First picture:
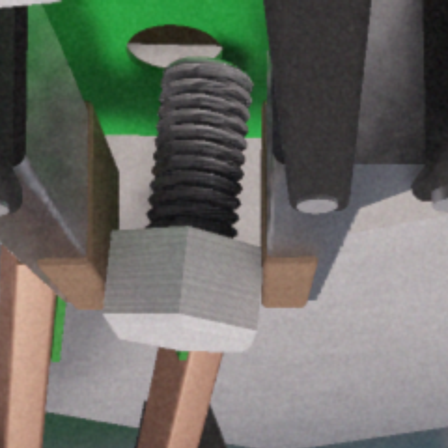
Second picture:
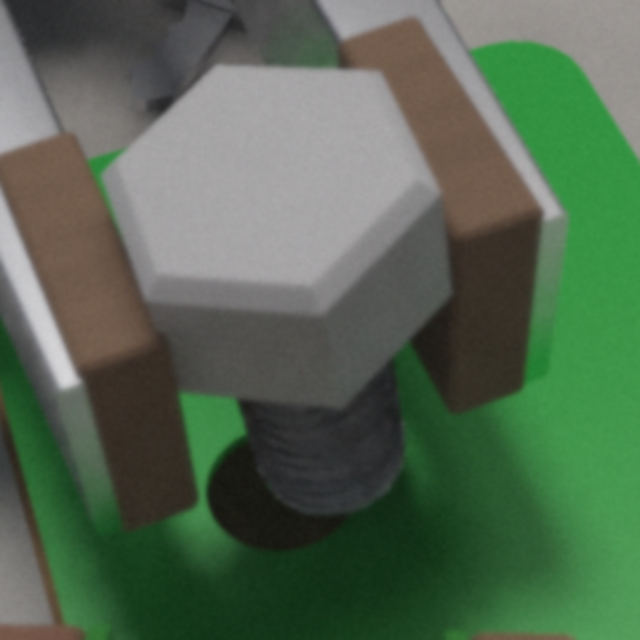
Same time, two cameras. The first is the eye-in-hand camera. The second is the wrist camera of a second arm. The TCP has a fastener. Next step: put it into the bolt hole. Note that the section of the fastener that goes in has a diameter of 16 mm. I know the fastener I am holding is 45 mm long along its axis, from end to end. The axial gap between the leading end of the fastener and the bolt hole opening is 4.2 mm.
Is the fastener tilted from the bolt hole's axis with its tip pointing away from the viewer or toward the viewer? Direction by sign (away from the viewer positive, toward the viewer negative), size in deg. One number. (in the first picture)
-3
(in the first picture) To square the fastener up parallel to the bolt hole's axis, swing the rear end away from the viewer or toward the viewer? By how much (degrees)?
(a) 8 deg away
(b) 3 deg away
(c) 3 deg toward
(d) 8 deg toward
c
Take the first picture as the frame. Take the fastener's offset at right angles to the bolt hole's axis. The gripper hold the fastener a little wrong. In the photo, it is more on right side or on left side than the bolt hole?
Right side
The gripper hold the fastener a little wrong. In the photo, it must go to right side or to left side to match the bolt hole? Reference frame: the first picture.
Left side
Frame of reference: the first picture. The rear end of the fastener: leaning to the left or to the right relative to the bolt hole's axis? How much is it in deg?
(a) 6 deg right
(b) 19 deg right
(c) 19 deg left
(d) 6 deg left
d
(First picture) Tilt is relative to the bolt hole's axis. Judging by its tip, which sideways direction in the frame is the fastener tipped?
Right
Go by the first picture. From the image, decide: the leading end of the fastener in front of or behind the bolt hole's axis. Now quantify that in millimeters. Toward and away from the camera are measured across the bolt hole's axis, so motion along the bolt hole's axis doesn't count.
0.5 mm behind
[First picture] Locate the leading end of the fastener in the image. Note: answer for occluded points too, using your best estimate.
(207, 77)
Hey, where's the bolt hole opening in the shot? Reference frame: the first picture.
(174, 52)
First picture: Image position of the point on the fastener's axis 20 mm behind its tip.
(195, 192)
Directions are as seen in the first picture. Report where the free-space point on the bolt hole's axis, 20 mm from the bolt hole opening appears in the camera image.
(174, 165)
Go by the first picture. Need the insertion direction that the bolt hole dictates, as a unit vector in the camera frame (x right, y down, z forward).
[0.00, -1.00, 0.08]
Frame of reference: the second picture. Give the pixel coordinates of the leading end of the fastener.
(332, 453)
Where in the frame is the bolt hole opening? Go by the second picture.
(281, 486)
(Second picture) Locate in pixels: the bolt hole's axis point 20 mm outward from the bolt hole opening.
(267, 371)
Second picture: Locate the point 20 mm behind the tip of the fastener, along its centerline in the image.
(306, 346)
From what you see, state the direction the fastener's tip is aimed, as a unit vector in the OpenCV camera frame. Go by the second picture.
[0.20, 0.46, 0.86]
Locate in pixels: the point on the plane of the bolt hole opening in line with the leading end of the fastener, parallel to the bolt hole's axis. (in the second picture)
(334, 475)
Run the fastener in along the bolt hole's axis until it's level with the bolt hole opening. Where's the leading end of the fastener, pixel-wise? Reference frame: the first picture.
(207, 54)
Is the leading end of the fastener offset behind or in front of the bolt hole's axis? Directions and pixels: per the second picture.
Behind
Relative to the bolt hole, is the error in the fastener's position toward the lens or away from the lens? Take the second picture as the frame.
Away from the lens
